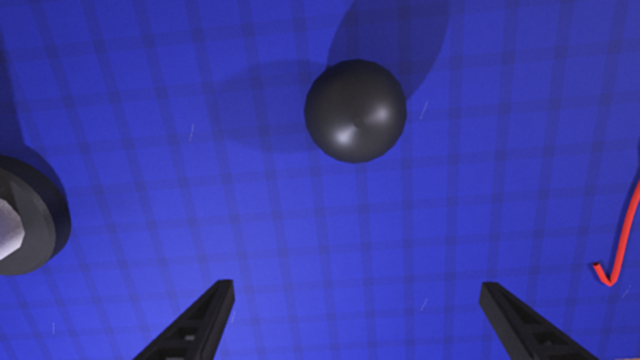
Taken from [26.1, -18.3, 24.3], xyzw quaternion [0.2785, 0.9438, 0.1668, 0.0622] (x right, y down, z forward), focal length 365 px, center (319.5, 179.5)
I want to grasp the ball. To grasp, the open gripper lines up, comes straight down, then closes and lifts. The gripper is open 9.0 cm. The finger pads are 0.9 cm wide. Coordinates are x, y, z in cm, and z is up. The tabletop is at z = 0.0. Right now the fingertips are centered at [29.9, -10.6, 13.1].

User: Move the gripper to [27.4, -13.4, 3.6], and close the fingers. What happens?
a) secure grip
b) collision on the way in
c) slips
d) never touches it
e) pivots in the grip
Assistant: a
